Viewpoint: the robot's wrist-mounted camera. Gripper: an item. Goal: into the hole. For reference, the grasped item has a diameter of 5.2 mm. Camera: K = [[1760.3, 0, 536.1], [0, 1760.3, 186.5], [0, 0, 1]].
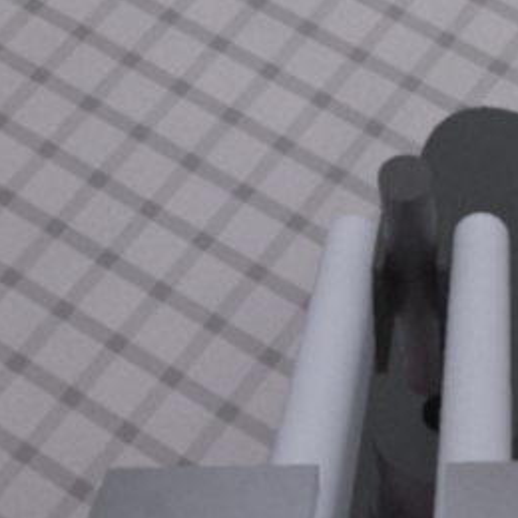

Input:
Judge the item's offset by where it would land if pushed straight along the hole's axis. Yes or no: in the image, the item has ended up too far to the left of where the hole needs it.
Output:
Yes
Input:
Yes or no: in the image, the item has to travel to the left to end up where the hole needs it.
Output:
No
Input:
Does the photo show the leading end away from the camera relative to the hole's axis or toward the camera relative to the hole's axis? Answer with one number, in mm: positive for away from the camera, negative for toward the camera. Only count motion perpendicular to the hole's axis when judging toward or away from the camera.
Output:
1.3
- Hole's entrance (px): x=443, y=412
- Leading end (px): x=427, y=375
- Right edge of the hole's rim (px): x=466, y=409
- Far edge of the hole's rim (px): x=441, y=391
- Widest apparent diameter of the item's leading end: 45 px
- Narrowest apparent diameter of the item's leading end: 40 px
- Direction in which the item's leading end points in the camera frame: [0.00, 0.52, 0.85]
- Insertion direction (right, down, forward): [0.00, 0.52, 0.85]
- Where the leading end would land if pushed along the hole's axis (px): x=430, y=403
